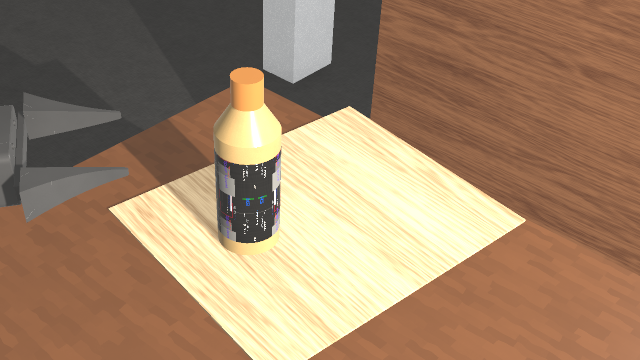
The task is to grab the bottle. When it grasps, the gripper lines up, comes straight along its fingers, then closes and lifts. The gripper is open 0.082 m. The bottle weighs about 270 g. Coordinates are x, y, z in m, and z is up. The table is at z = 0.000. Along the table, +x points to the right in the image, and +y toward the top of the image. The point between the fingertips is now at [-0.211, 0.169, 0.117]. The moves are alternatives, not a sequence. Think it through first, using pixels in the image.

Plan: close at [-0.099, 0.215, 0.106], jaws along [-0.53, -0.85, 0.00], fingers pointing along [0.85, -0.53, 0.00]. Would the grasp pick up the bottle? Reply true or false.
Open fingertips: [233, 149] and [286, 108]
Their height above the table: 0.106 m
Way in: a finger hits the bottle at [214, 139].
Answer: false

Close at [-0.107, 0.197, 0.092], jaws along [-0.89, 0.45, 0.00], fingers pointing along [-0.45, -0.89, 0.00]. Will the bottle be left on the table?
Open fingertips: [212, 138] and [291, 165]
Their height above the table: 0.092 m
Way in: clear.
The fingers overlap it by 0.022 m from their tips.
Width at the pads: 0.055 m
Once gripped, the pads press on it about 15° from head-on.
Weight: about 270 g
Center of mass: [248, 174]
The pads can hold that.
Answer: No.

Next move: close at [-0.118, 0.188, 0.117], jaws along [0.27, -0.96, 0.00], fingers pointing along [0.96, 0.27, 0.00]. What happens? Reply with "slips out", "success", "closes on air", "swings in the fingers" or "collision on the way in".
Open fingertips: [229, 108] and [247, 160]
Their height above the table: 0.117 m
Way in: clear.
The fingers overlap it by 0.021 m from their tips.
Width at the pads: 0.055 m
Once gripped, the pads press on it about 20° from head-on.
Weight: about 270 g
Center of mass: [248, 174]
The pads can hold that.
Answer: success

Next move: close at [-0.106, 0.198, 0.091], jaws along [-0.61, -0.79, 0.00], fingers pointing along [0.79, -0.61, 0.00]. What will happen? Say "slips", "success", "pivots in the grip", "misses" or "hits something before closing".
Open fingertips: [220, 172] and [282, 132]
Their height above the table: 0.091 m
Way in: clear.
The fingers overlap it by 0.027 m from their tips.
Width at the pads: 0.057 m
Once gripped, the pads press on it about 5° from head-on.
Weight: about 270 g
Center of mass: [248, 174]
The pads can hold that.
Answer: success

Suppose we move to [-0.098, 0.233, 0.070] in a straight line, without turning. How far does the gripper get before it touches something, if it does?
Path of the gripper's tip: [124, 141] to [264, 149]
Height above the table: 0.117 m to 0.070 m
After 0.087 m, a finger hits the bottle at [223, 175].
Answer: About 0.087 m
